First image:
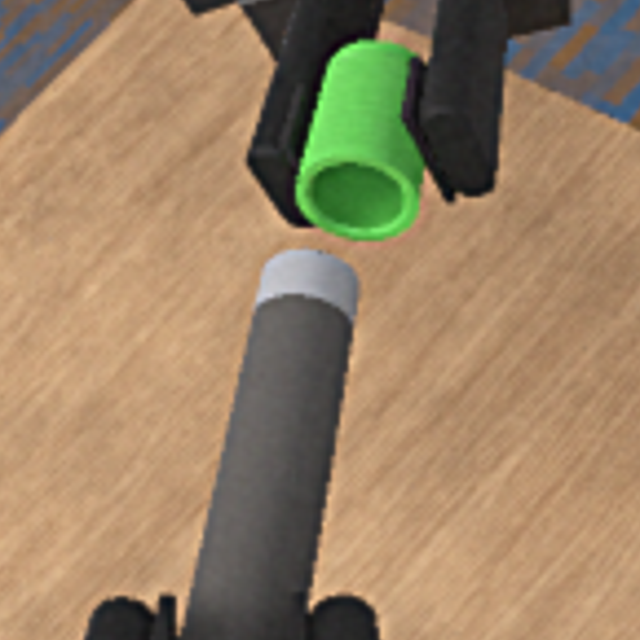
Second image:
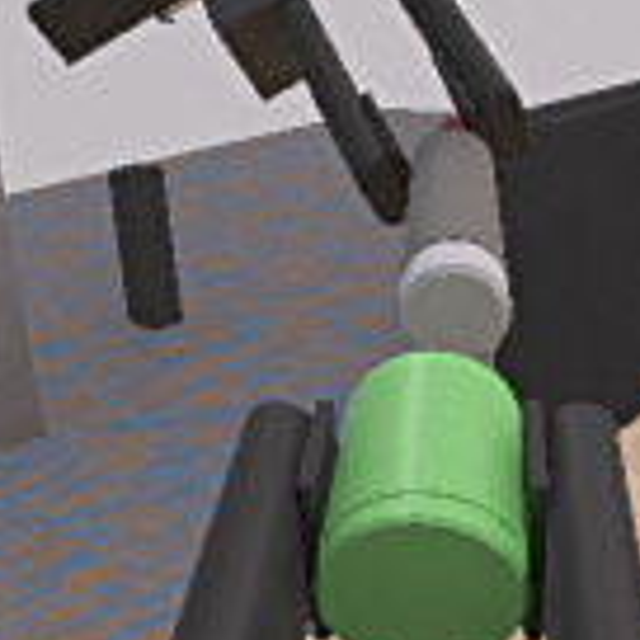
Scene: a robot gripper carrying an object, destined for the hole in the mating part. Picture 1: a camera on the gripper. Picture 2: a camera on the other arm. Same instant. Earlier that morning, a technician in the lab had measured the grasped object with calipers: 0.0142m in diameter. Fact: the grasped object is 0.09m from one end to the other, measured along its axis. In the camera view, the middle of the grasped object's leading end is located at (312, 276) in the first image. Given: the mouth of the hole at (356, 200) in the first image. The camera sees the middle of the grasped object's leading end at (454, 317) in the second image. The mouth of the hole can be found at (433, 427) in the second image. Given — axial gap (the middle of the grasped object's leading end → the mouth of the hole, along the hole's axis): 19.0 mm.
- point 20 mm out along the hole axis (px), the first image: (335, 298)
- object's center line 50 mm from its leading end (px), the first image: (249, 599)
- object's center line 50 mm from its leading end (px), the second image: (452, 184)
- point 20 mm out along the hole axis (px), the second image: (439, 342)
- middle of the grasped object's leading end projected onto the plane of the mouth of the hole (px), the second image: (450, 395)
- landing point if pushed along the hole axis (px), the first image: (334, 184)
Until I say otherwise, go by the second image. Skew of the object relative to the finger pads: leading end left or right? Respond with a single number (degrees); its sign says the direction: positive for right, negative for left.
-10
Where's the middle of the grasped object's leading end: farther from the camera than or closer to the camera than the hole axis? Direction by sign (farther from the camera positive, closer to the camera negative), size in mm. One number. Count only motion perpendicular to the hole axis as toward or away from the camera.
-4.4
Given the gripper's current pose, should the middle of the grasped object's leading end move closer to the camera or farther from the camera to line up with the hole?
farther
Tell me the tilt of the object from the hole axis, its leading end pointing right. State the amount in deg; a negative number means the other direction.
2
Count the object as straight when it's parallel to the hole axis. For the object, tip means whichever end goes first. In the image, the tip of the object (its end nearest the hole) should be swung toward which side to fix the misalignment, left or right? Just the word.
left
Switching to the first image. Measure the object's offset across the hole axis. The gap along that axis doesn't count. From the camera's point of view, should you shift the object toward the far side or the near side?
The far side
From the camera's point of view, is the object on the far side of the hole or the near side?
The near side
